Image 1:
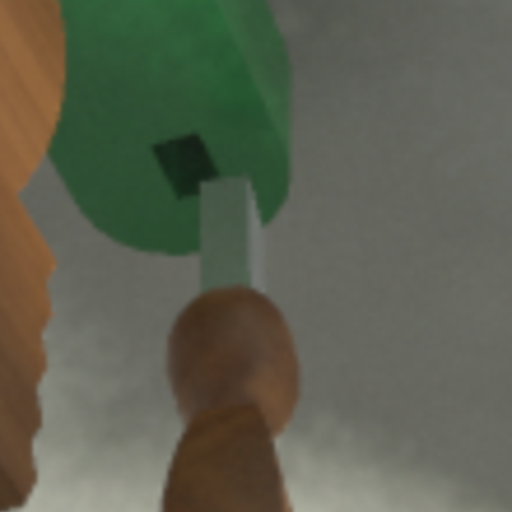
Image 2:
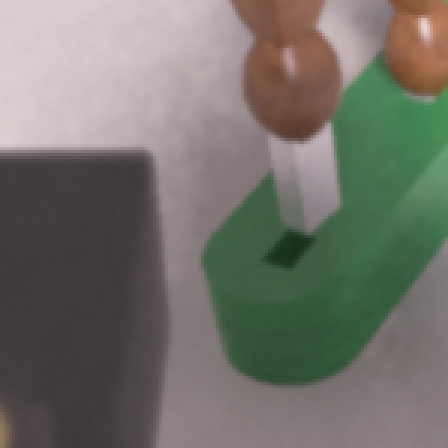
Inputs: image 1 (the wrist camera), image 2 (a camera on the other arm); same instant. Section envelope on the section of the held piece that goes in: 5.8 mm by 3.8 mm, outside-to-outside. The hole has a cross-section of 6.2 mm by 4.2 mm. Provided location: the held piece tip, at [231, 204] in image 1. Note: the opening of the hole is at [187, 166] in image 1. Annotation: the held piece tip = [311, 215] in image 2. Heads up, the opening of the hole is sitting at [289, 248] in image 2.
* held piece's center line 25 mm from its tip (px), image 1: [233, 440]
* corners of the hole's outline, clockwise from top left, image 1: [149, 145], [198, 132], [225, 186], [178, 200]
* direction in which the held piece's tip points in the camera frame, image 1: [-0.01, -0.74, 0.67]
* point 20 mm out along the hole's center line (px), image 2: [261, 108]
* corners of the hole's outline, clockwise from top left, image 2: [287, 228], [317, 237], [290, 269], [260, 260]
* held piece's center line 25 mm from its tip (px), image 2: [283, 24]
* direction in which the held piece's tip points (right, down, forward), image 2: [0.10, 0.74, 0.67]
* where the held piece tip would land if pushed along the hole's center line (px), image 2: [318, 256]
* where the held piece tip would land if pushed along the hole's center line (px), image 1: [232, 152]
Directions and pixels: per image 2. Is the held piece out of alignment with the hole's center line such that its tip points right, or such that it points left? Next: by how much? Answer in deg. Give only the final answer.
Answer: left, 1°
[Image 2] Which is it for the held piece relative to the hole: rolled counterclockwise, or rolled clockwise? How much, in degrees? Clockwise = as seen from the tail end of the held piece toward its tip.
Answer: clockwise, 9°
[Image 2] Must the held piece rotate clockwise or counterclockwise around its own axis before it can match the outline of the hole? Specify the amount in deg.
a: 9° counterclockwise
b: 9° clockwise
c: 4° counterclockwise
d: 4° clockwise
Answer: a
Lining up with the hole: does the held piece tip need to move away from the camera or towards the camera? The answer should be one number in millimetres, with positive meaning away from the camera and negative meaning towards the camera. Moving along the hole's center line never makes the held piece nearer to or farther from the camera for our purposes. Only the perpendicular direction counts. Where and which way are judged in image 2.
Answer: 2.3
